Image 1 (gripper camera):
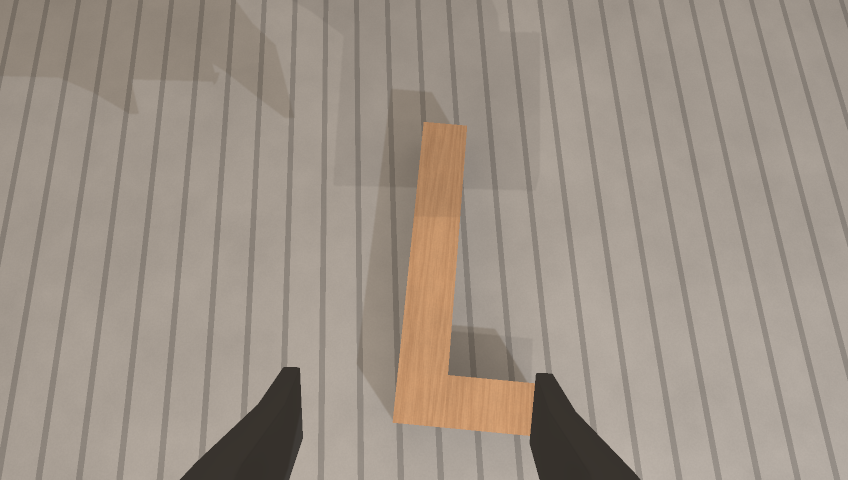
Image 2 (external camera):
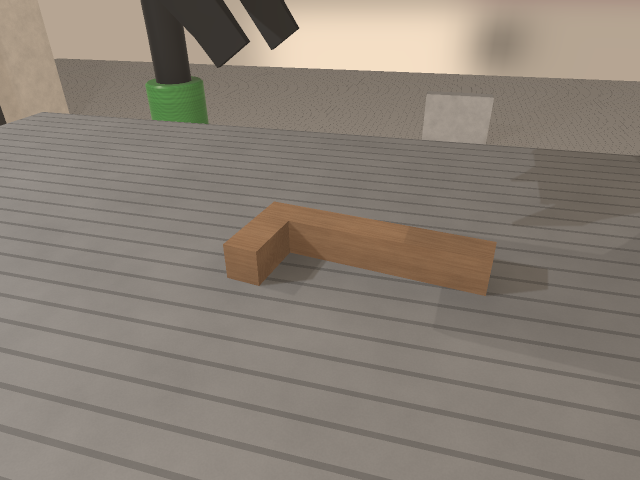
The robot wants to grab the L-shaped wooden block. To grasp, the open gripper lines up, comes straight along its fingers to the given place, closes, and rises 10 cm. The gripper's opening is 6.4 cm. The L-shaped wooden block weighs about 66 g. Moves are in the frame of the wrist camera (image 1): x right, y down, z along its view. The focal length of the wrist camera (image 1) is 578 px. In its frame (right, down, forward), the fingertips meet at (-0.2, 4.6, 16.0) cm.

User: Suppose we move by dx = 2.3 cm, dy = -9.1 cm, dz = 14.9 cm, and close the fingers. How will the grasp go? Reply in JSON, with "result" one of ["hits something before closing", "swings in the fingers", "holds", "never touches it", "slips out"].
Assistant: {"result": "holds"}

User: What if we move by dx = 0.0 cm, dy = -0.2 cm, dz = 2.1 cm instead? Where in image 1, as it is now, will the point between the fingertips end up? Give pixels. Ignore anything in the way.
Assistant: (417, 381)

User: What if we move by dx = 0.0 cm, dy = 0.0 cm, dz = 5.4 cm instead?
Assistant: (420, 364)
